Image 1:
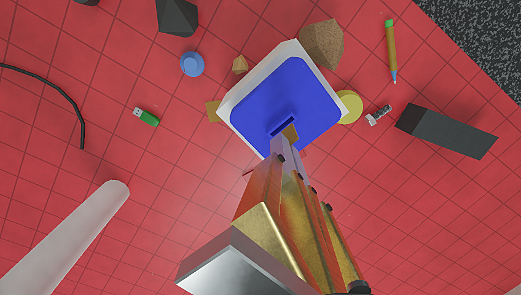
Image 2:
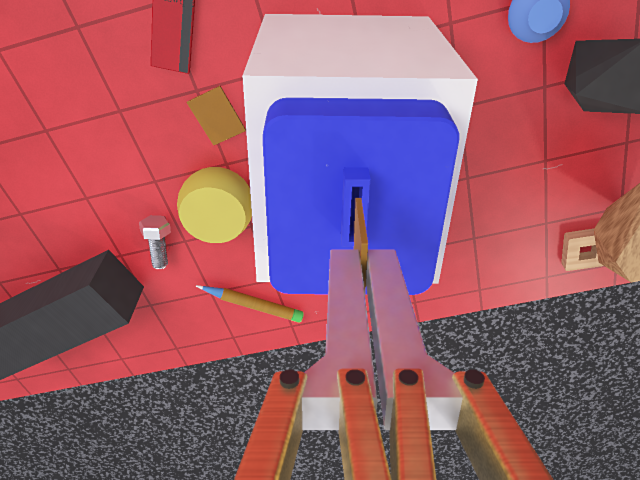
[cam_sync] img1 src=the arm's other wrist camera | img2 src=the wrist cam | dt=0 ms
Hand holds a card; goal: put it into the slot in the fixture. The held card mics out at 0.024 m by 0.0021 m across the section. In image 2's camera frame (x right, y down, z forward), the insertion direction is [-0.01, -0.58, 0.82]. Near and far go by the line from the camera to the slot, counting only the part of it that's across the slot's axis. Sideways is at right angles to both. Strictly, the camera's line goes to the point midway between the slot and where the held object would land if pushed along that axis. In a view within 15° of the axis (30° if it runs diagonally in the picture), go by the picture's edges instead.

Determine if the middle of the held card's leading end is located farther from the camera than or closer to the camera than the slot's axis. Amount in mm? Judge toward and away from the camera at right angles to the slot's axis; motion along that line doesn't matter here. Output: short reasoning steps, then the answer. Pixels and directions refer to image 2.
Image 2: leading end at (357, 225), slot at (355, 215)
Image 1: leading end at (282, 132), slot at (282, 126)
Let g be the gap along the axis, d the offset away from image 2's camera, and s the offset to the right in image 2
s ≈ 0.2 mm
In image 2 it looks 4.1 mm out along the axis: 0.54 g + 0.84 d = 4.1
In image 1 it looks 4.2 mm out along the axis: 0.34 g - 0.41 d - 0.85 s = 4.2
Solving: g = 10.6 mm, d = -1.9 mm
Answer: 1.9 mm closer
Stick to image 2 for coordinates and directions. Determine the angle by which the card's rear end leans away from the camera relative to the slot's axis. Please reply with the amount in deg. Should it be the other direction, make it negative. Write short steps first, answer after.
Leading end at (357, 225)
30 mm back along its center line: (362, 271)
If it were straight, that would be at (363, 276)
The difference has a component of 4.4 px closer to the camera
At about 2.36 px/mm, that's 4.4 / 2.36 = 1.9 mm
Its rear end leans asin(1.9 / 30) = 4° that way, so its leading end points farther from the camera
Answer: -4
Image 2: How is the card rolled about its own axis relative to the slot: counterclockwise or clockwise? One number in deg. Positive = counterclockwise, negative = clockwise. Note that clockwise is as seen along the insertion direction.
1
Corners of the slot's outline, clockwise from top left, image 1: (270, 134), (291, 116), (294, 119), (272, 137)
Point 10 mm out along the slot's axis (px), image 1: (283, 130)
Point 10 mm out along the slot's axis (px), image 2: (357, 229)
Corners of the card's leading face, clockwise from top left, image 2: (355, 197), (361, 197), (358, 252), (353, 252)
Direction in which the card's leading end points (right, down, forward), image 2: [0.00, -0.52, 0.85]
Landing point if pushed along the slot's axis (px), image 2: (355, 211)
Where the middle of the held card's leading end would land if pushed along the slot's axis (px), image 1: (280, 128)
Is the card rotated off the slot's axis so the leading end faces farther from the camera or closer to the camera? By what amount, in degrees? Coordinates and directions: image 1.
1 degree closer
